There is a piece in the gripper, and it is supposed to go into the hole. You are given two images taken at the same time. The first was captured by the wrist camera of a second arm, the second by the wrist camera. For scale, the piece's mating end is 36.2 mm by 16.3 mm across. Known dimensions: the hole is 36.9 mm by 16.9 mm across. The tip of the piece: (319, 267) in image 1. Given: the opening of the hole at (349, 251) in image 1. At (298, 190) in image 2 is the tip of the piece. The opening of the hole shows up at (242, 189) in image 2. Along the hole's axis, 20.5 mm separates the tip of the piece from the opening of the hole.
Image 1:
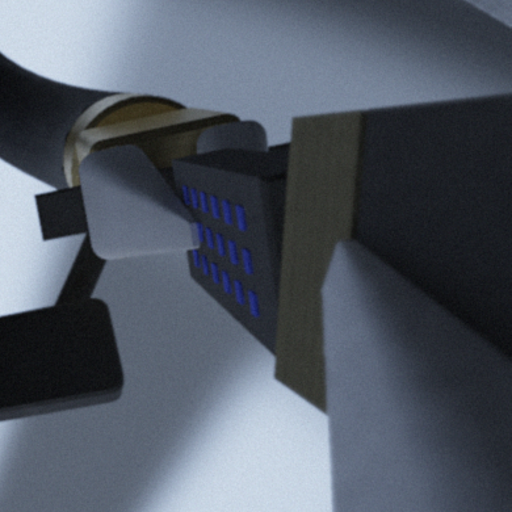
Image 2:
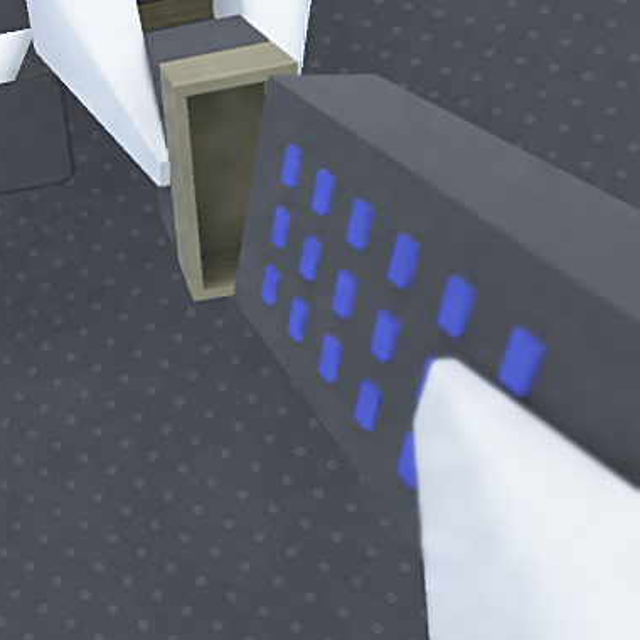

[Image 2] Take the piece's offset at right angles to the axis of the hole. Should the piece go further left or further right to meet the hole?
left
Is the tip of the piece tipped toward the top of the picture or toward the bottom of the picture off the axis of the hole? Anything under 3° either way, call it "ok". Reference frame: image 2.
ok
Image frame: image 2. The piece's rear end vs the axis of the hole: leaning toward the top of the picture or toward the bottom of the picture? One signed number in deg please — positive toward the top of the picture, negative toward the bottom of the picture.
0
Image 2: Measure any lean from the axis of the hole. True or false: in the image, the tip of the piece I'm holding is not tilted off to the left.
False
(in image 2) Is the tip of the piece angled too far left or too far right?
Too far left
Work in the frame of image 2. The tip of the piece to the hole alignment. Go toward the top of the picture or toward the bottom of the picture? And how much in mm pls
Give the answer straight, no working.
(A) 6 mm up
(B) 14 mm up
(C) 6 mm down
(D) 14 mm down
C
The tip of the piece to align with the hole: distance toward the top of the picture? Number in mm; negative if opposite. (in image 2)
-6
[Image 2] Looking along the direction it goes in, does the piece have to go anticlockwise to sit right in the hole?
Yes
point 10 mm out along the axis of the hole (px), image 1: (320, 244)
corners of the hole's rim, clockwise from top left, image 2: (186, 96), (286, 76), (295, 275), (203, 289)
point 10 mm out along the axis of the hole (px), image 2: (254, 206)
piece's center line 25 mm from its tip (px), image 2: (360, 246)
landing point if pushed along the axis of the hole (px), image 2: (270, 154)
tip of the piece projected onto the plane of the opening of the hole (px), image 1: (379, 285)
